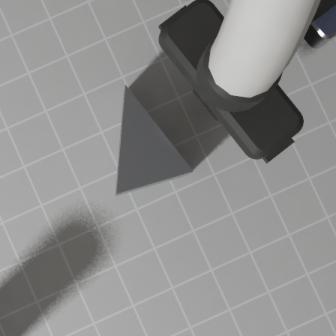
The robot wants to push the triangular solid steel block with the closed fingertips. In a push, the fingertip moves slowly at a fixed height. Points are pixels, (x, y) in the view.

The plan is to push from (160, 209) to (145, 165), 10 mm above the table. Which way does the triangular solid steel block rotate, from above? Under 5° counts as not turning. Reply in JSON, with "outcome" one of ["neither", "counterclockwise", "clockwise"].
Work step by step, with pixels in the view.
In the view, it goes mostly up.
The center of mass is at (143, 152).
The push's line passes through the center of mass.
Pushing up, through the center of mass, slides it with almost no turn.
Answer: {"outcome": "neither"}
